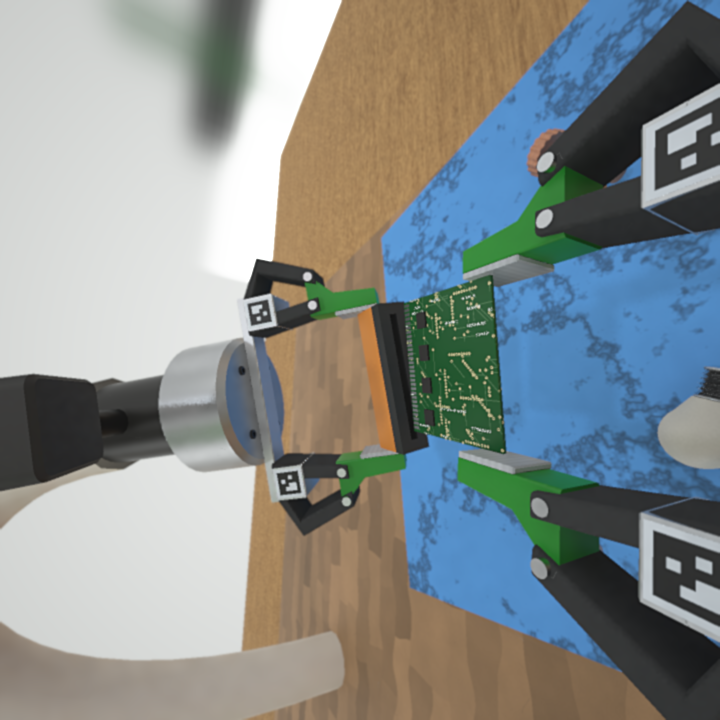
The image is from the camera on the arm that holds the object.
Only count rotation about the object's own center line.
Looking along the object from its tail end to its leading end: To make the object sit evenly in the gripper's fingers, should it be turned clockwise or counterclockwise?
Clockwise
